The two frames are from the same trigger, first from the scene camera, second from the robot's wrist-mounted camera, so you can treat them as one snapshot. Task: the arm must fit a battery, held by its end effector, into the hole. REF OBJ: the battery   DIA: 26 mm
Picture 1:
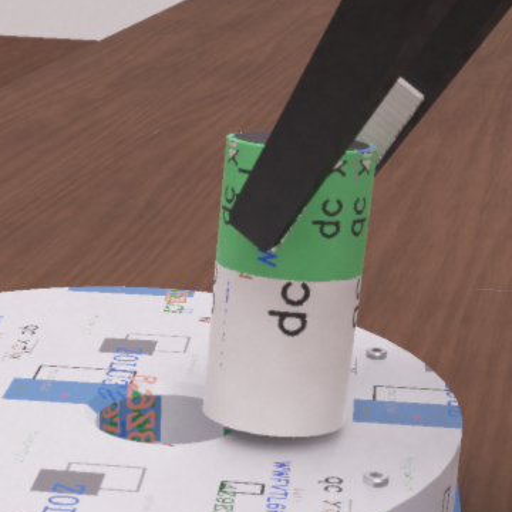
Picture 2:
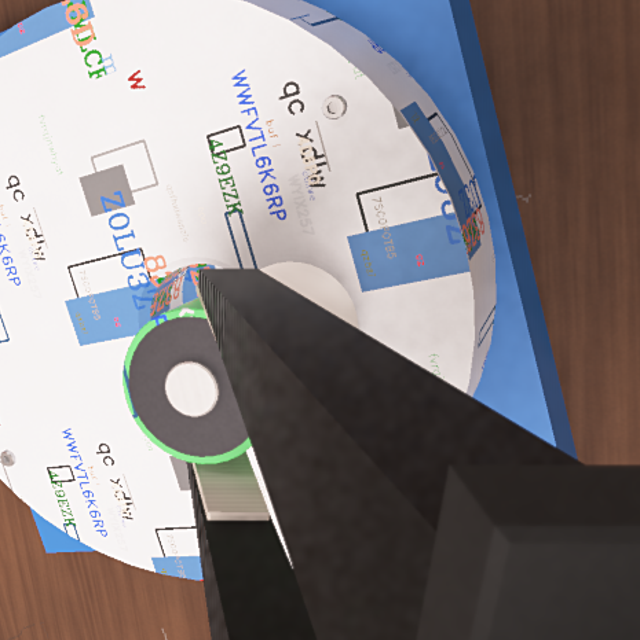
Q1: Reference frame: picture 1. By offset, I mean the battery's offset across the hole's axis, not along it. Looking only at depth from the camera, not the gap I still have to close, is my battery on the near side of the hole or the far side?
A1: It's on the near side.
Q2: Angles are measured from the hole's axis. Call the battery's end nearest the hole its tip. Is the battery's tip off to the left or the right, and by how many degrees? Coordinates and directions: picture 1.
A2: The left, 3°
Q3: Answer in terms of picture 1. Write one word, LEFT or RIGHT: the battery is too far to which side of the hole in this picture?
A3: RIGHT
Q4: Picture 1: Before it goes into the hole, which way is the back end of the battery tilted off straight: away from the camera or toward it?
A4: The back end is tilted 6° away from the camera.
